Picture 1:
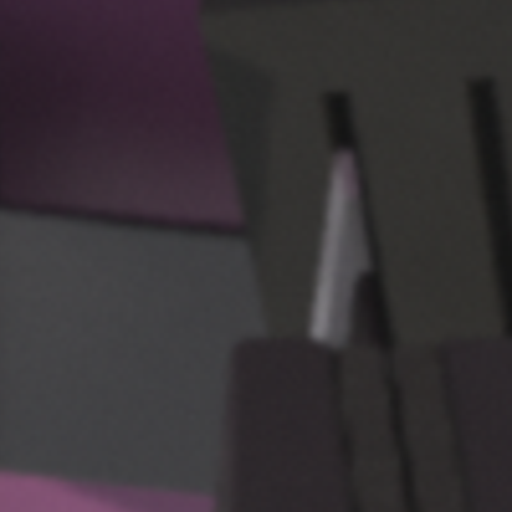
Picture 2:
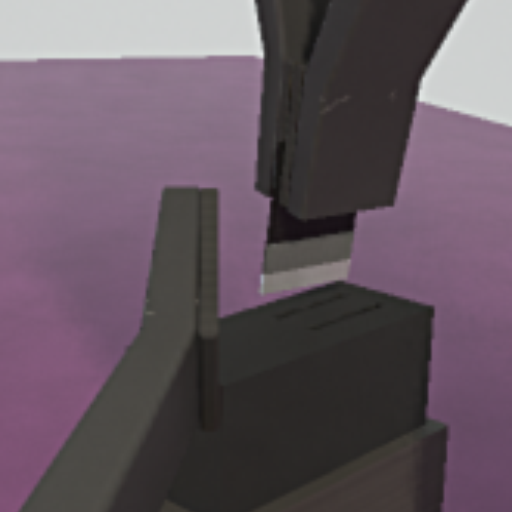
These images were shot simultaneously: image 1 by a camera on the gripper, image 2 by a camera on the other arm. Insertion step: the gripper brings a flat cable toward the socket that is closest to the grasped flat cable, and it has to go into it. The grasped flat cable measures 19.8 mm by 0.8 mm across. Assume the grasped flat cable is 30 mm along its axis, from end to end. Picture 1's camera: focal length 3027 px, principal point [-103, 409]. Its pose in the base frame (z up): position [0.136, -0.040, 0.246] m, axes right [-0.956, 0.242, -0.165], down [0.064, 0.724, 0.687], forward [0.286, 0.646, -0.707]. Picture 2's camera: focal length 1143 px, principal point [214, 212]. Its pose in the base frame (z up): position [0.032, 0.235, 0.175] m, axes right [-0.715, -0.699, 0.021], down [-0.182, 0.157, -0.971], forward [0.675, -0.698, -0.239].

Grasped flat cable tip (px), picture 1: [326, 278]
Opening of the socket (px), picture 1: [358, 232]
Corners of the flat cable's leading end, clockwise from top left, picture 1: [337, 150], [351, 150], [316, 396], [303, 396]
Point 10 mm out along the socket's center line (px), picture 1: [348, 346]
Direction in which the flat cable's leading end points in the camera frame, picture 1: [0.00, -0.71, 0.70]
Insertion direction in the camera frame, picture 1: [0.17, -0.69, 0.71]
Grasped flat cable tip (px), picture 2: [304, 285]
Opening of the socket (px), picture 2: [311, 305]
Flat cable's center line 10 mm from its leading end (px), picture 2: [310, 237]
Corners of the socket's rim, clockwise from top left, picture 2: [271, 316], [342, 293], [348, 295], [278, 318]
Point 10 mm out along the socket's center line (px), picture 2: [313, 254]
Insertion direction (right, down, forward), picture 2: [-0.02, 0.97, 0.24]
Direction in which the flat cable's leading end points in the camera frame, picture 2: [-0.09, 0.92, 0.38]
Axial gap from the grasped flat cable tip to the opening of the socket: 3.6 mm
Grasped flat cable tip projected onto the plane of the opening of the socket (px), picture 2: [303, 303]
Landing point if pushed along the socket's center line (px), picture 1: [330, 238]
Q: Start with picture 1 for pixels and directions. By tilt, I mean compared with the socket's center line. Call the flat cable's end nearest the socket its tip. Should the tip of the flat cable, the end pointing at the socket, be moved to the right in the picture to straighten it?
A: Yes
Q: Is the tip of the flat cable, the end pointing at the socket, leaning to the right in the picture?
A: No
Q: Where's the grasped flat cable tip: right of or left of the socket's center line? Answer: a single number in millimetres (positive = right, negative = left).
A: -1.6
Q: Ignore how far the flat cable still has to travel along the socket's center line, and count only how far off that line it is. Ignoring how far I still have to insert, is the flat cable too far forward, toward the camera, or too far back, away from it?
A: It's too far back.
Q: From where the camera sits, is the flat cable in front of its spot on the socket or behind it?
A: behind
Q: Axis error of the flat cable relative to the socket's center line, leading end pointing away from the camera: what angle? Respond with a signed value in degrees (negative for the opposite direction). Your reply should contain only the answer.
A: -1.5
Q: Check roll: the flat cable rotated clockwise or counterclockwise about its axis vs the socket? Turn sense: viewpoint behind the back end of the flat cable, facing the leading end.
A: Clockwise
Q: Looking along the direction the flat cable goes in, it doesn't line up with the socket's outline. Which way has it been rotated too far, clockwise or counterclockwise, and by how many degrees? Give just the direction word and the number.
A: clockwise 14.3
